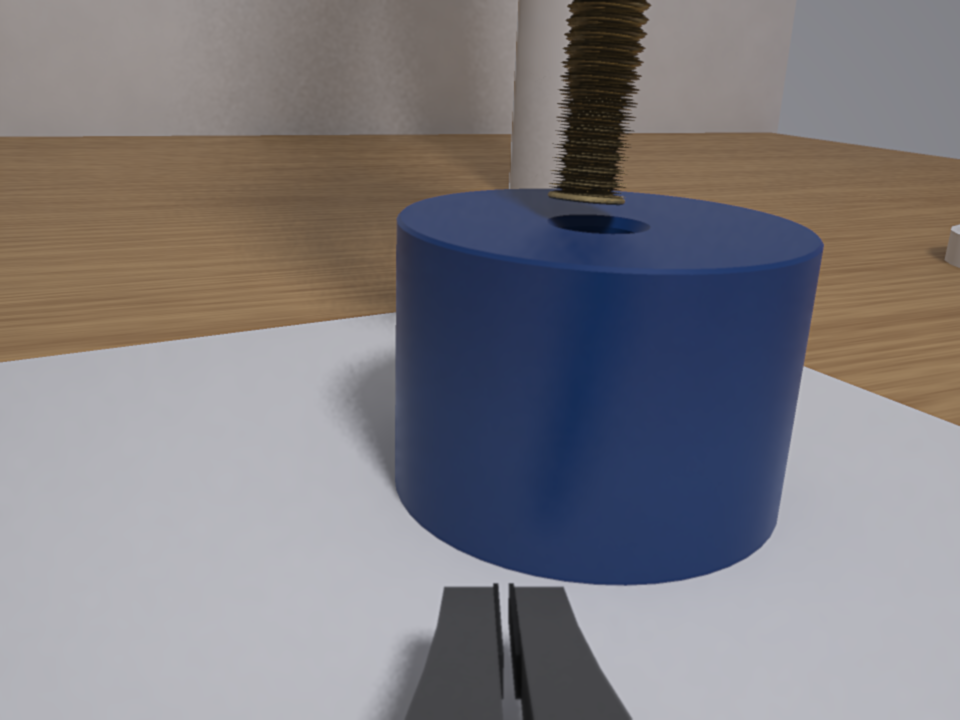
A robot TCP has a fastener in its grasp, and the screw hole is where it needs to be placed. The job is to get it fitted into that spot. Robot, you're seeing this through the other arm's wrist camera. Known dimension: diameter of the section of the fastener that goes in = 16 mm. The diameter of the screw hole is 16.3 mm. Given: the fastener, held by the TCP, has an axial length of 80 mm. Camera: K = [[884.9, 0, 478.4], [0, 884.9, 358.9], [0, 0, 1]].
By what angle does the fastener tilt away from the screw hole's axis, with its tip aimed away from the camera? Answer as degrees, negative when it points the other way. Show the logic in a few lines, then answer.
If it were straight, the fastener would be seen about 81° from end-on
It's seen about 87° from end-on
Its back end leans 87 - 81 = 6° further from the camera, so its tip points nearer to the camera
So: -6

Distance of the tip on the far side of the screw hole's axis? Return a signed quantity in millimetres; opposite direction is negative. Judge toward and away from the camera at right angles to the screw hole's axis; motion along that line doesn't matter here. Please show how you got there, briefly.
Tip at (585, 201), screw hole at (598, 223)
Gap along the axis ≈ 3.6 mm
Pushed straight in, it lands at (584, 219)
Its miss has a component of 3.5 px further from the camera
Scale that way ≈ 0.91 px/mm
Offset = 3.5 / 0.91 = 3.8 mm
So: 3.8

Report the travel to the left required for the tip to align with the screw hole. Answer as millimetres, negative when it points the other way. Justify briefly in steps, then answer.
Tip at (585, 201), screw hole at (598, 223)
Gap along the axis ≈ 3.6 mm
Pushed straight in, it lands at (584, 219)
Its miss has a component of 14.3 px to the left
Scale that way ≈ 5.08 px/mm
Offset = 14.3 / 5.08 = 2.8 mm
So: -2.8

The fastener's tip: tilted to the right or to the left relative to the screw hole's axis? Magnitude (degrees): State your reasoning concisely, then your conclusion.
Tip at (585, 201)
30 mm back along its center line: (604, 42)
If it were straight, that would be at (598, 41)
The difference has a component of 6.4 px to the right
At about 5.31 px/mm, that's 6.4 / 5.31 = 1.2 mm
Its back end leans asin(1.2 / 30) = 2° that way, so its tip points to the left
So: 2° left

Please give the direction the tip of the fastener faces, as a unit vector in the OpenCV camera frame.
[-0.09, 0.97, 0.23]

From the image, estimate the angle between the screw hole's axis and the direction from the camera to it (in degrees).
80

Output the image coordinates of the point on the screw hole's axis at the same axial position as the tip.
(599, 205)

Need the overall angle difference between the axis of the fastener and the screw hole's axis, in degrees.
7
